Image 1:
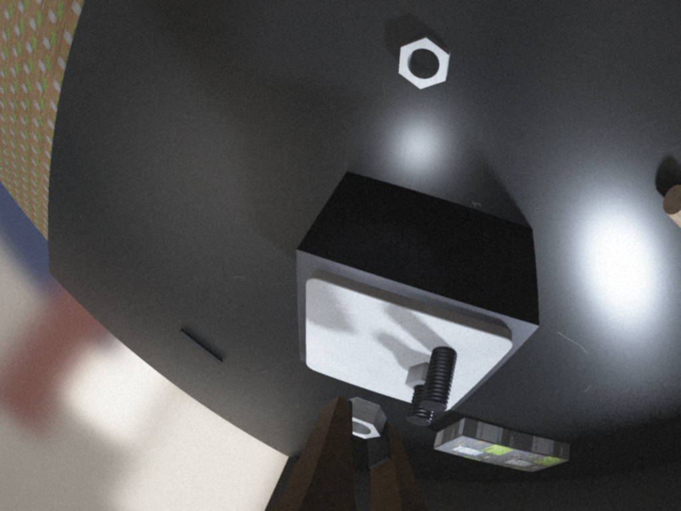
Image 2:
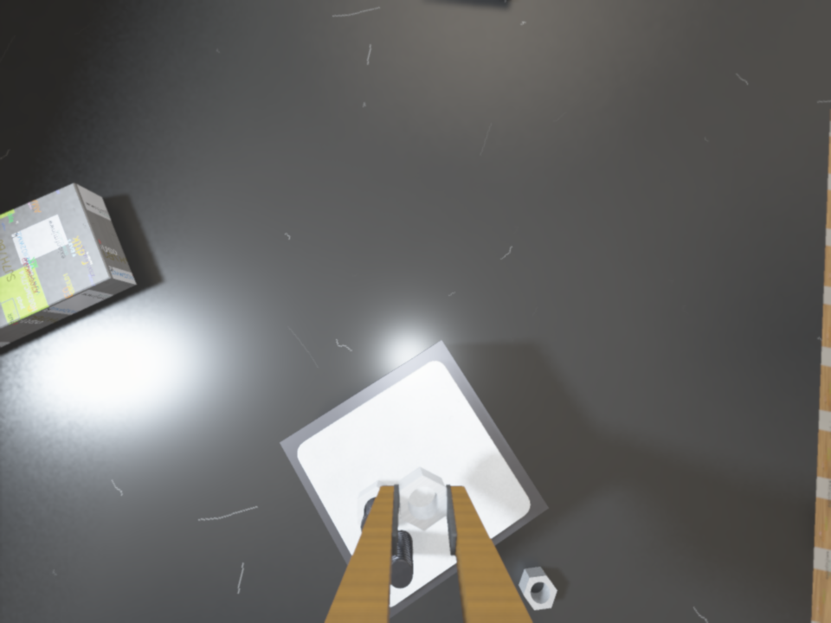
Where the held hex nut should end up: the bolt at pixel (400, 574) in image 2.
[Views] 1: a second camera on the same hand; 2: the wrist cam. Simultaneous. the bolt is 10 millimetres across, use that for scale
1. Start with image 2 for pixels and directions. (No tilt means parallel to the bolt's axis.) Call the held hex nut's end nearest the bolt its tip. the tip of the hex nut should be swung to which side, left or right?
right
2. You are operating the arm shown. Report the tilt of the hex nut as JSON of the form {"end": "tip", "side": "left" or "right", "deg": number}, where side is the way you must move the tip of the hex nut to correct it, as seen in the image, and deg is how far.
{"end": "tip", "side": "right", "deg": 5.1}
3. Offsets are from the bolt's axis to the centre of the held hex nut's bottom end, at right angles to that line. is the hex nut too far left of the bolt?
no
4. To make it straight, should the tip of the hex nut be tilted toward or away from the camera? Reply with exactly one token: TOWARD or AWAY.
AWAY
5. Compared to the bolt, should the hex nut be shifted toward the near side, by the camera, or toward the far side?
Toward the far side, 28 mm.
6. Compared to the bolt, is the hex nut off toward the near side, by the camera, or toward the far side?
Toward the near side, 28 mm.
